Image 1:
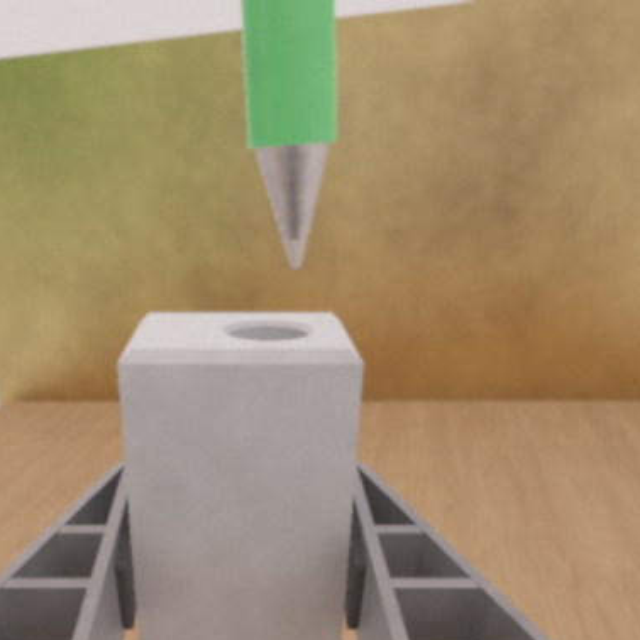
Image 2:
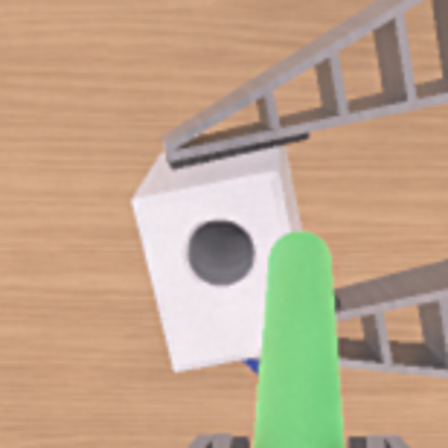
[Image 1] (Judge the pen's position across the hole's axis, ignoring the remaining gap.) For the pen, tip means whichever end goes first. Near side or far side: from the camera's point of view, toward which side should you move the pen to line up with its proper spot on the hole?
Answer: Far side
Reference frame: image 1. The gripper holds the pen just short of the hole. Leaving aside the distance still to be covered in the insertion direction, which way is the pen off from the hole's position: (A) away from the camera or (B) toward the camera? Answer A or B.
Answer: B
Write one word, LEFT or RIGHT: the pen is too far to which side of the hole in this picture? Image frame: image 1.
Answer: RIGHT
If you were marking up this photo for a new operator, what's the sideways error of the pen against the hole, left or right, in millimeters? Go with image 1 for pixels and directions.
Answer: Right, 3.1 mm
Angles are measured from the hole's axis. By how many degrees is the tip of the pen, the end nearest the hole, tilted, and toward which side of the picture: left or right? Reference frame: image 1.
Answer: 4° to the right
